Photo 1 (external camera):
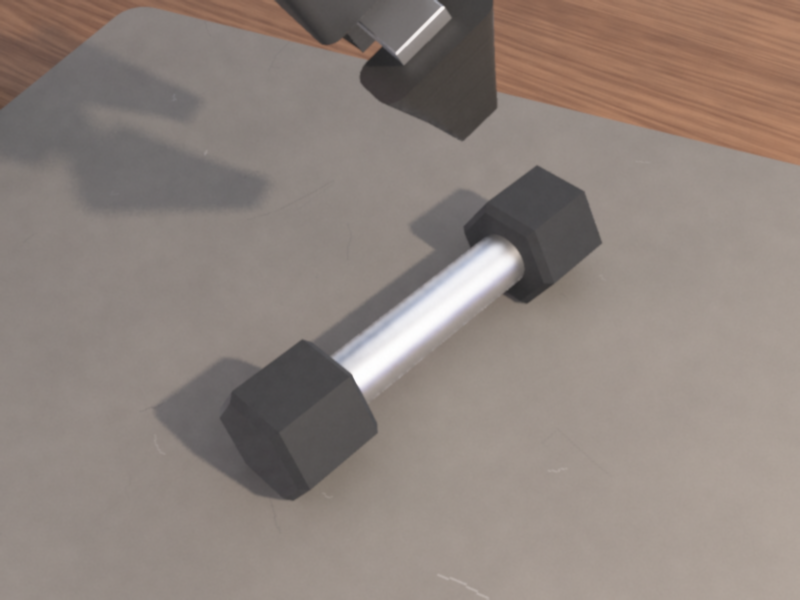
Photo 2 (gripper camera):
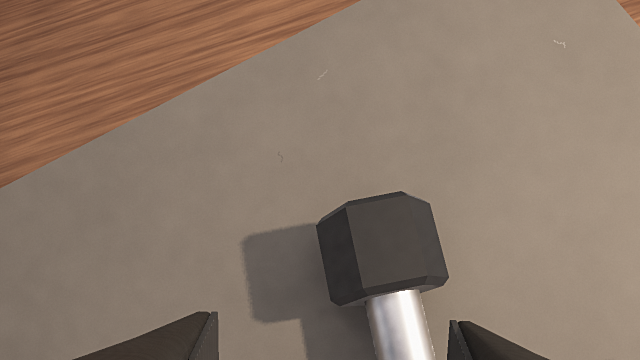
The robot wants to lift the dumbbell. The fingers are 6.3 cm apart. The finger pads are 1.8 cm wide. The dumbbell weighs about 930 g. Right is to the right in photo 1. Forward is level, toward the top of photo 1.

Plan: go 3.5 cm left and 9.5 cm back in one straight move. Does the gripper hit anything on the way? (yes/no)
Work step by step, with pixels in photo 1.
Path of the gripper's tip: (423, 75) to (315, 254)
Height above the table: 11.3 cm to 11.3 cm
Nothing is in the way.
Answer: no
